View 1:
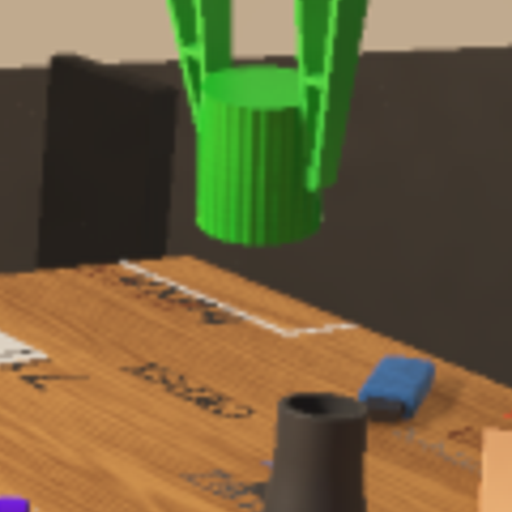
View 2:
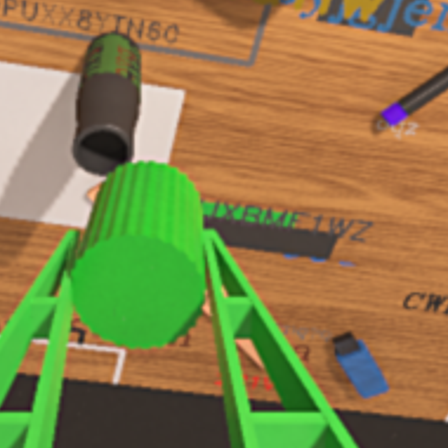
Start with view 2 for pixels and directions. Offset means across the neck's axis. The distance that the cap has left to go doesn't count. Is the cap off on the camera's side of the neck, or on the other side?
the camera's side
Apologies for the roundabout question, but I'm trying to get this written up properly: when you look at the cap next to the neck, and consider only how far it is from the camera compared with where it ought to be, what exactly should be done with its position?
Move it farther from the camera
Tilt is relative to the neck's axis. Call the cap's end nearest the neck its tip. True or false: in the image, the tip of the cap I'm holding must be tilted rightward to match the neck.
False
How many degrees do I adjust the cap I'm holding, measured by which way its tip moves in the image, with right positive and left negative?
-5°
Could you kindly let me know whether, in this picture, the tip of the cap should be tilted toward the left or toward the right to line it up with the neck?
The tip should be tilted toward the left.
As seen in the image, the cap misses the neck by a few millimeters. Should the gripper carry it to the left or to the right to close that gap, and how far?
To the left, 13 mm
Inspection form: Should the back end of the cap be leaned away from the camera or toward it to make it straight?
The back end should be leaned 9° away from the camera.
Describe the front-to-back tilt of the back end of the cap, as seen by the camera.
Leaning toward the camera
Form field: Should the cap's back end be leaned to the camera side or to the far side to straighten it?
The back end should be leaned 9° to the far side.
